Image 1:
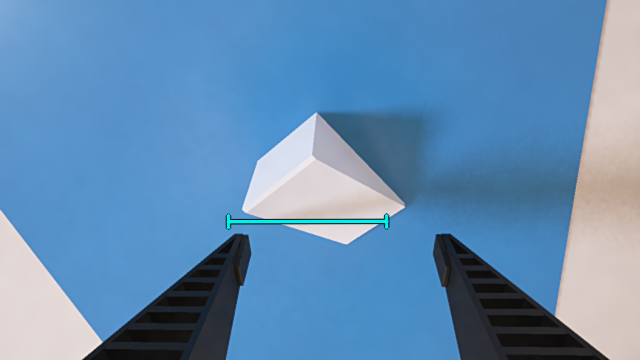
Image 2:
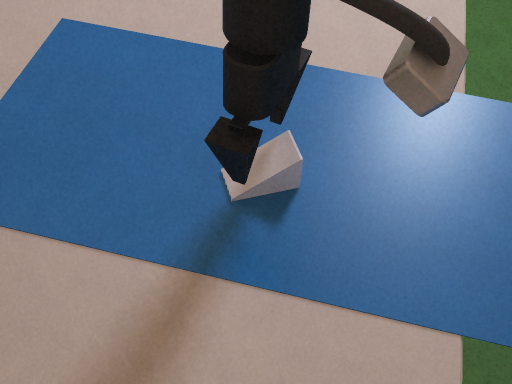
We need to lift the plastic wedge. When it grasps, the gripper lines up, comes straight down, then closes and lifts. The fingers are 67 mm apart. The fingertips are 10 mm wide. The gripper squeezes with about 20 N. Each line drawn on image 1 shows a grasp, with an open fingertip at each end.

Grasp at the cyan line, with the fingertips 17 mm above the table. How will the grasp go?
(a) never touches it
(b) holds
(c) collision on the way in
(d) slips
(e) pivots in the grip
d
